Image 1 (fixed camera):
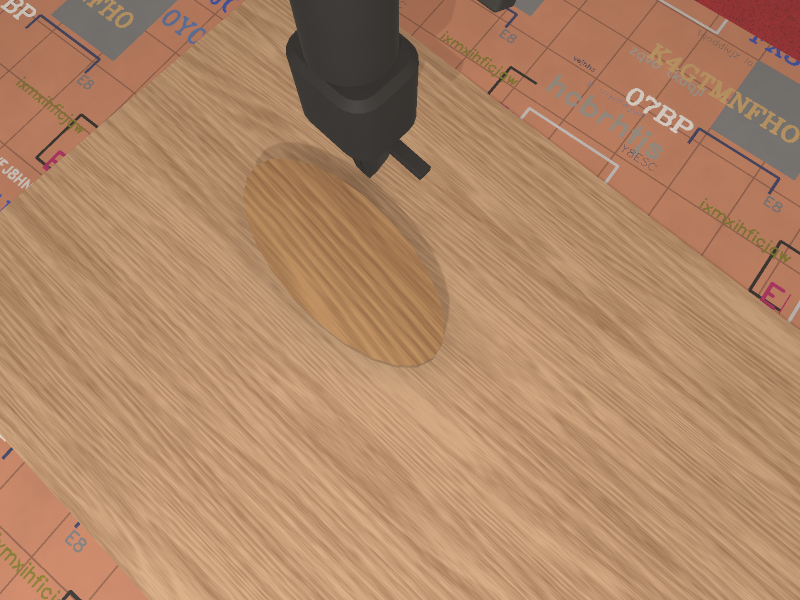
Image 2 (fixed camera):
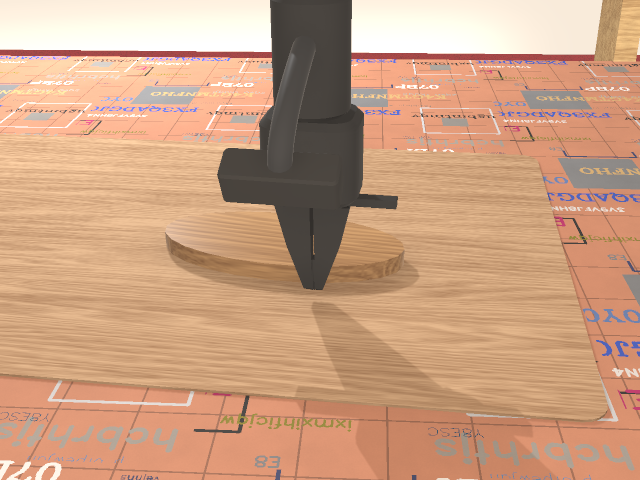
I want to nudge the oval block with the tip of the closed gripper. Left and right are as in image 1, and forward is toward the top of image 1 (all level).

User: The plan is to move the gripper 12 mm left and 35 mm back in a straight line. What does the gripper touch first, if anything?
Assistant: The oval block
